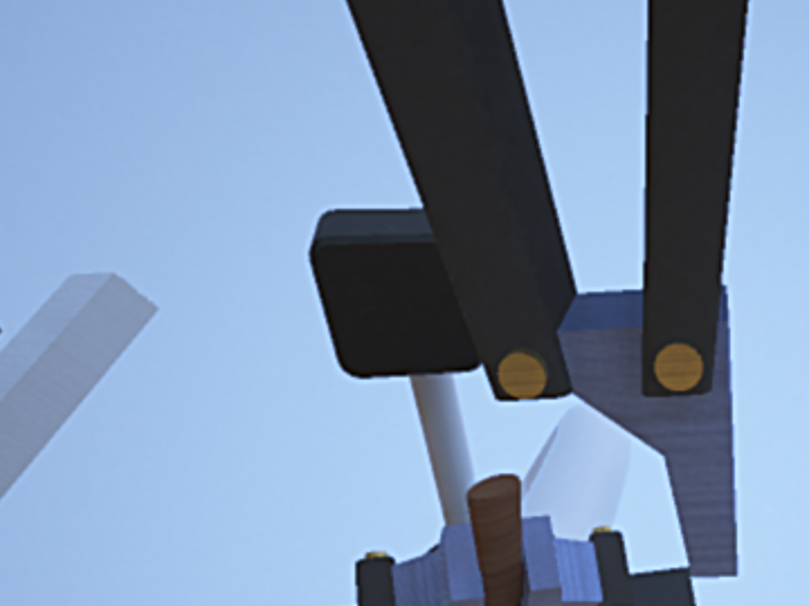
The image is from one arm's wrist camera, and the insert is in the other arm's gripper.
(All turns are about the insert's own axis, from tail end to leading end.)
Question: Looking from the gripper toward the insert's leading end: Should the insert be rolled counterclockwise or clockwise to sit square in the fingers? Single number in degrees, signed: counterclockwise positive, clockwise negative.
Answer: 17
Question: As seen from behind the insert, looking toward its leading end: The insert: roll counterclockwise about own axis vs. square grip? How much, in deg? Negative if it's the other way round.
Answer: -17
